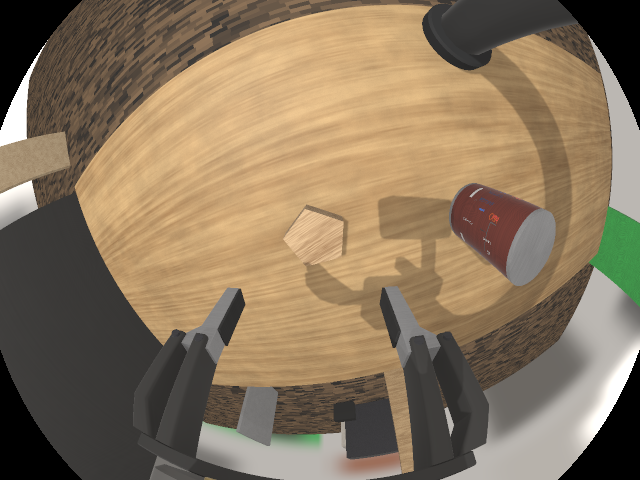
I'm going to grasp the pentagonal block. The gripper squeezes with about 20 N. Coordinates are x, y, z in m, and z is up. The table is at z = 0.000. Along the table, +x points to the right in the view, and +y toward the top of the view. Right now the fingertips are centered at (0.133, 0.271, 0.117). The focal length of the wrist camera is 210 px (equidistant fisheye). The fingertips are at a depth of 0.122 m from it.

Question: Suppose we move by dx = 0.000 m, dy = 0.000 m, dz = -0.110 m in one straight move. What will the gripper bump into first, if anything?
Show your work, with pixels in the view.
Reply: Path of the gripper's tip: (310, 298) to (316, 230)
Height above the table: 0.117 m to 0.007 m
Nothing is in the way.
Answer: Nothing

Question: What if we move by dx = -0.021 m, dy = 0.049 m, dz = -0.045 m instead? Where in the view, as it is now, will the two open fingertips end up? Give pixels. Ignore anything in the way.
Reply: (228, 203) and (344, 197)

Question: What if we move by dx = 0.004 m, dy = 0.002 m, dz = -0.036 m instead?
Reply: (262, 265) and (375, 263)

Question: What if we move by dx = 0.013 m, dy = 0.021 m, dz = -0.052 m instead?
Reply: (276, 234) and (384, 232)

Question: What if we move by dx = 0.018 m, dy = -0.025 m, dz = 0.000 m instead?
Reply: (275, 325) and (399, 321)

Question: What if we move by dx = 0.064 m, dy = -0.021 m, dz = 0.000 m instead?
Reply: (343, 323) and (455, 311)

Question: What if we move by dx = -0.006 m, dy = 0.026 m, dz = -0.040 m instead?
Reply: (247, 233) and (364, 231)

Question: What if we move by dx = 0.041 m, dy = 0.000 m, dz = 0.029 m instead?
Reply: (303, 336) and (457, 322)
